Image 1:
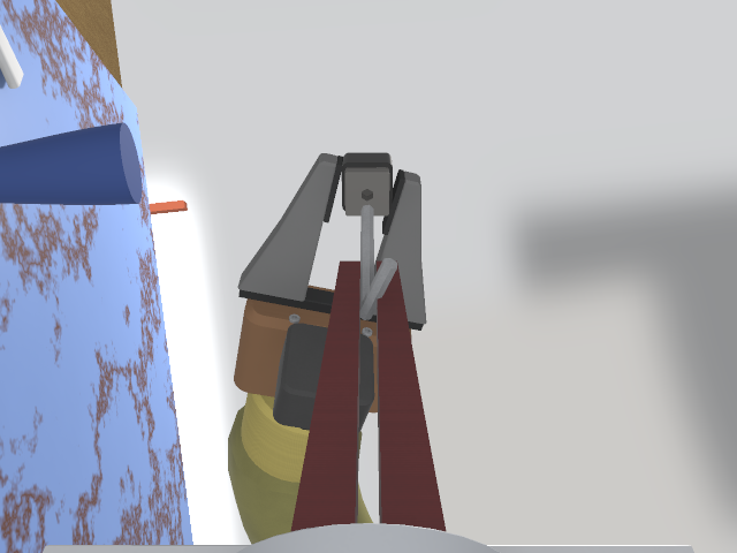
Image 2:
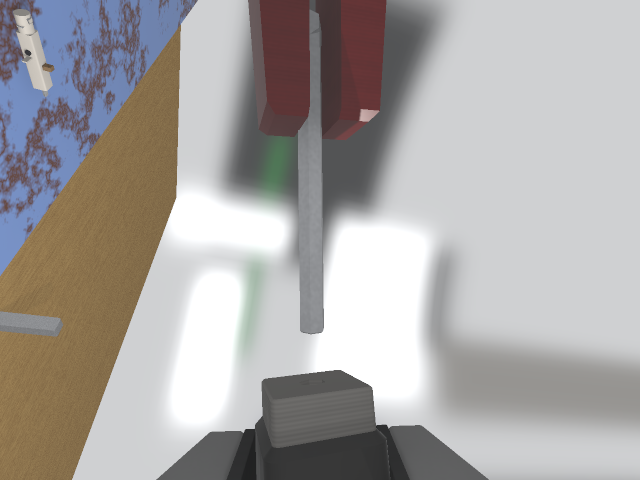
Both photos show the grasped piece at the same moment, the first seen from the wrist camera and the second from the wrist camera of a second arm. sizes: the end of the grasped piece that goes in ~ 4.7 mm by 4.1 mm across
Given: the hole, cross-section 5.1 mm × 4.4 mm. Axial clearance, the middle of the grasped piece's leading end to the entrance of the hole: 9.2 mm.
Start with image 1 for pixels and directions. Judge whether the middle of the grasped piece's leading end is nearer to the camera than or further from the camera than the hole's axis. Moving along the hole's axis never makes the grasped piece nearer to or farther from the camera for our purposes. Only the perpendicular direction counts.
further
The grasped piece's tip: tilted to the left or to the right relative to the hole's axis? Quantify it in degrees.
0°
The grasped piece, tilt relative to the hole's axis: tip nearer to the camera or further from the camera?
nearer
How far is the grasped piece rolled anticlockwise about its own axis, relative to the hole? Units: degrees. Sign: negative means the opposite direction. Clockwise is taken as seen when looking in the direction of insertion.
-21
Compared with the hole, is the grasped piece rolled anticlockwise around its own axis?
no
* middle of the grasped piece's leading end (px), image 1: [367, 209]
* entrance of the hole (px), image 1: [367, 194]
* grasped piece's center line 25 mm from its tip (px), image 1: [367, 250]
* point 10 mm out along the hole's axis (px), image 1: [367, 203]
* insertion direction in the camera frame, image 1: [0.00, -0.46, 0.89]
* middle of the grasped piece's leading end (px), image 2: [312, 331]
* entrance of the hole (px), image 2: [312, 382]
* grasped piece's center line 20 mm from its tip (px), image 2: [311, 221]
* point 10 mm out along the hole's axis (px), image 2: [308, 326]
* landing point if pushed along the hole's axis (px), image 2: [315, 384]
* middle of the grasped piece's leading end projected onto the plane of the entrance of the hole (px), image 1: [367, 200]
